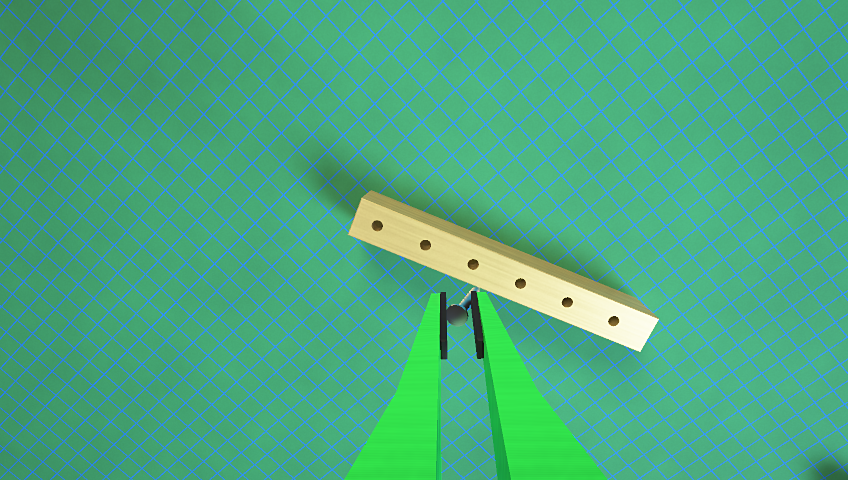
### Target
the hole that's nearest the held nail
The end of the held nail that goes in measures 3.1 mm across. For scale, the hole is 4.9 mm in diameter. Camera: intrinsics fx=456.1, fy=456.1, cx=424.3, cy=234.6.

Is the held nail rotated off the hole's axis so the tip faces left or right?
Right

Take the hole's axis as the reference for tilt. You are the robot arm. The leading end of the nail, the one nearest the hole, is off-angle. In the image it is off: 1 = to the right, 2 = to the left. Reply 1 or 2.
1

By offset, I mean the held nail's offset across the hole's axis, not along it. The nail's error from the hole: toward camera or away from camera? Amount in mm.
Toward camera, 3.5 mm.

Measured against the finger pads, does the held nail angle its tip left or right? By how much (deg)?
Right, 19°
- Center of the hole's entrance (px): (473, 264)
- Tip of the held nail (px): (478, 287)
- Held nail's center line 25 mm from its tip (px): (457, 313)
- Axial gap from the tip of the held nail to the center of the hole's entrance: 39.5 mm
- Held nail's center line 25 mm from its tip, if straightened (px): (484, 315)
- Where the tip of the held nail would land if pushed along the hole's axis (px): (472, 256)
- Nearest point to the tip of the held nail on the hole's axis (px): (479, 296)
